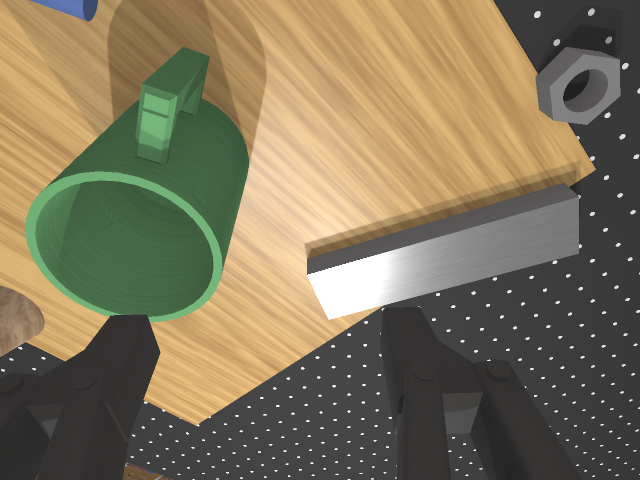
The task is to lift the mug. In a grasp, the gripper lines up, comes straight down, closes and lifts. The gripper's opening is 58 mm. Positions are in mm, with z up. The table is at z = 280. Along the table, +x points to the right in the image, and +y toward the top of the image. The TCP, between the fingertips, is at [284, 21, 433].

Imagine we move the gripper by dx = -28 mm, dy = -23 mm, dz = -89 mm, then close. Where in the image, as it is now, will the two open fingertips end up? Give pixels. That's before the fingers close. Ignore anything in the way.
[161, 222] and [288, 218]

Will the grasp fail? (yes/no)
no

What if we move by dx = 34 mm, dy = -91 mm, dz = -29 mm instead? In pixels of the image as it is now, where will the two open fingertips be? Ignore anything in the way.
[299, 427] and [432, 423]

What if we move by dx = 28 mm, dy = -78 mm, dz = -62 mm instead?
[287, 346] and [407, 343]

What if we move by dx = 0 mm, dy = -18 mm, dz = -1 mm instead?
[170, 373] and [375, 368]

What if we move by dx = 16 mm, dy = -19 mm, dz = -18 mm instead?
[235, 332] and [419, 327]
